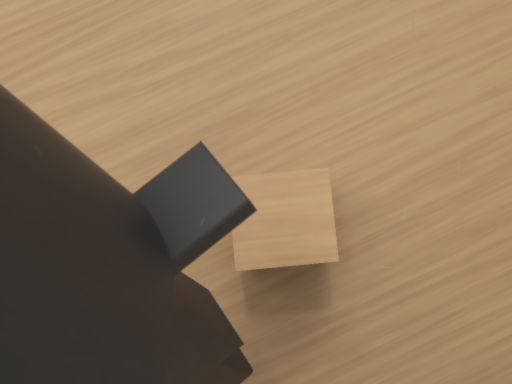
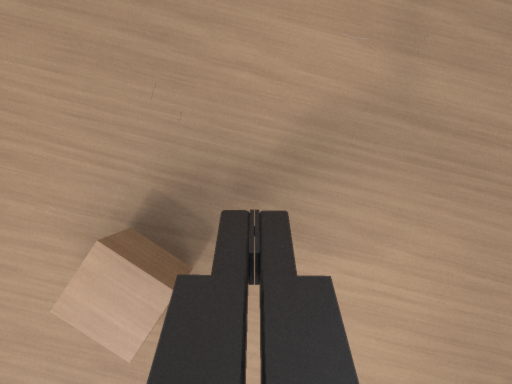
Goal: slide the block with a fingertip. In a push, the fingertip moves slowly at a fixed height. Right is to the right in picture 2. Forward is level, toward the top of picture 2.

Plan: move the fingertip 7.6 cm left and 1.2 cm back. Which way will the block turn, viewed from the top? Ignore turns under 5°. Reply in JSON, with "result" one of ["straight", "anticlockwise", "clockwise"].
{"result": "anticlockwise"}
